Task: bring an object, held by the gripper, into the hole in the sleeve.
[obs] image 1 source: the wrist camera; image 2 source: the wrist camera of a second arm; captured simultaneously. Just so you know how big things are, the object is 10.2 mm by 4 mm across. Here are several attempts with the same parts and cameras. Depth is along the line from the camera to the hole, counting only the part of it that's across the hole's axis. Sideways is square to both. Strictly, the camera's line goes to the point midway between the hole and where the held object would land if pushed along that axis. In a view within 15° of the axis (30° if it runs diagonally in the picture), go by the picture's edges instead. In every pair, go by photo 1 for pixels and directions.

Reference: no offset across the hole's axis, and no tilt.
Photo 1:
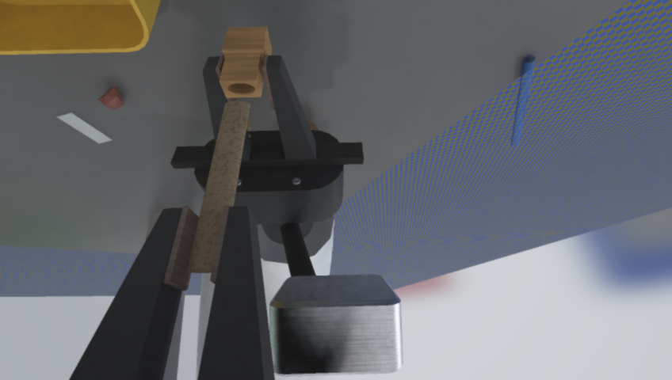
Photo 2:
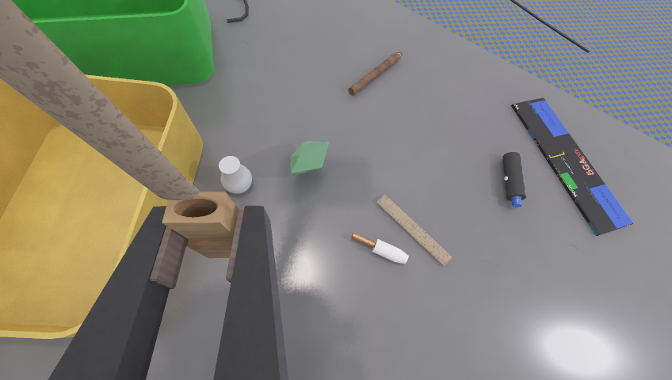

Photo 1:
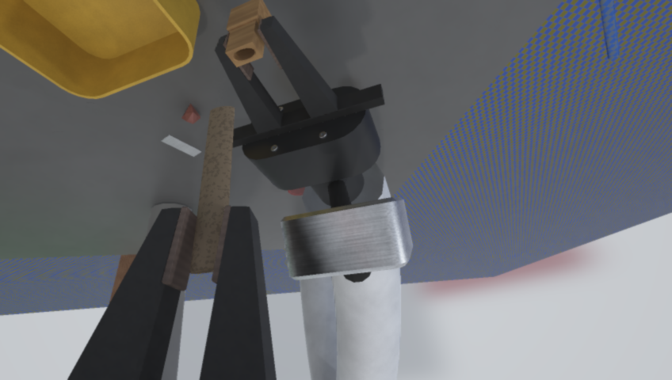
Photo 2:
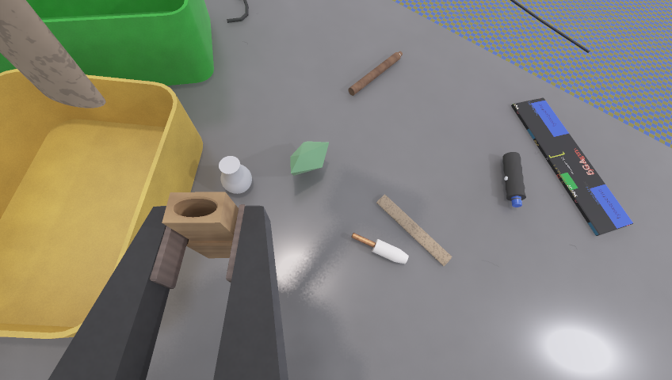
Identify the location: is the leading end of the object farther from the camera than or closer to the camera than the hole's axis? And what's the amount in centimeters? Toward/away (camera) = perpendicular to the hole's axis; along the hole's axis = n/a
0.02 cm closer
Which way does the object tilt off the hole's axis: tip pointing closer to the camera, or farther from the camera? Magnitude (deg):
6° farther
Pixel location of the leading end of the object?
[222, 110]
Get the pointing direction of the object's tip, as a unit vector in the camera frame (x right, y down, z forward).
[-0.15, -0.83, 0.54]
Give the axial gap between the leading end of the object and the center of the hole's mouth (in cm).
3.82

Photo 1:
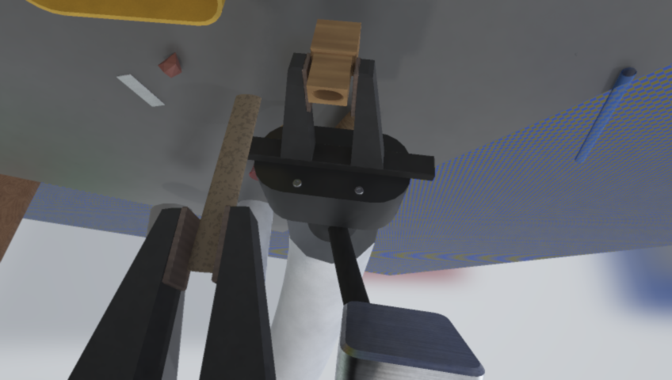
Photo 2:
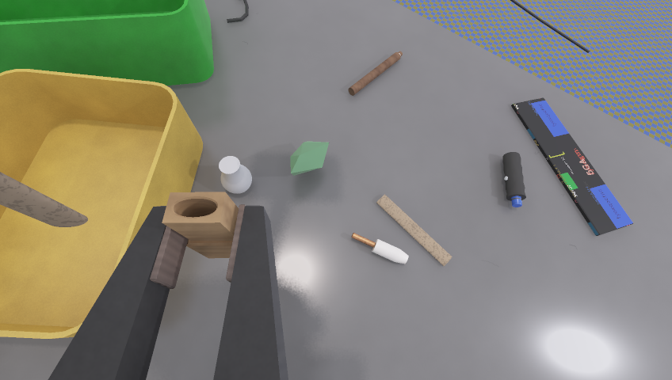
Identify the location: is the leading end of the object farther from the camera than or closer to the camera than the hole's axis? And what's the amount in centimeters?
1.41 cm farther
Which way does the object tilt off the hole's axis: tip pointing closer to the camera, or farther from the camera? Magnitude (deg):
2° farther
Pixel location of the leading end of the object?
[248, 97]
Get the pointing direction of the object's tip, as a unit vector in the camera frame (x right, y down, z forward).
[0.06, -0.90, 0.44]
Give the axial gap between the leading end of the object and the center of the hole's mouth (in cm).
0.12

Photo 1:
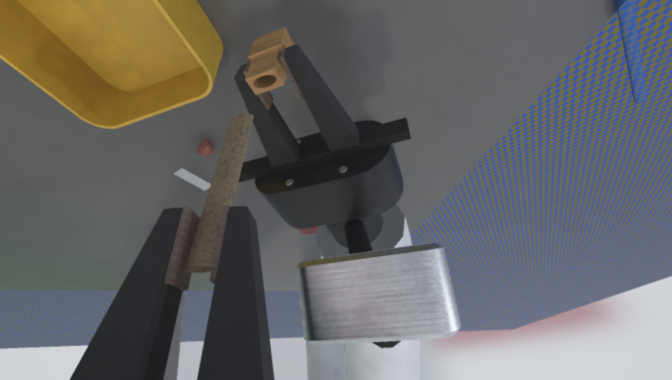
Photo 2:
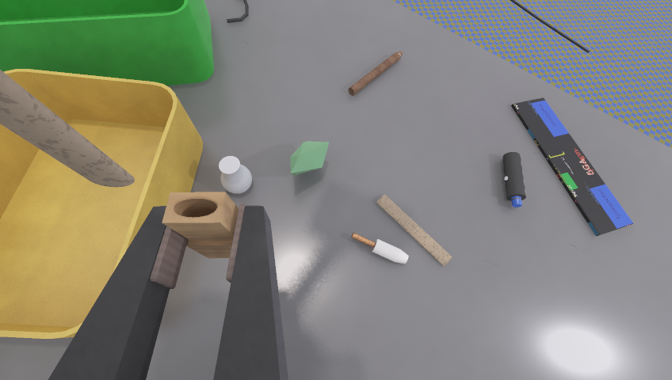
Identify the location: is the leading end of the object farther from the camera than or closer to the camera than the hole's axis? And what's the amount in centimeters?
0.70 cm farther
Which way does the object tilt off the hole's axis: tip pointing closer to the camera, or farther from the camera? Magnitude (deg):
2° farther
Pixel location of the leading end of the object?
[242, 117]
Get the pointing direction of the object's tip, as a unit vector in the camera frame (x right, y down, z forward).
[-0.03, -0.79, 0.62]
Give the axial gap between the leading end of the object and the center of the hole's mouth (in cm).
1.97
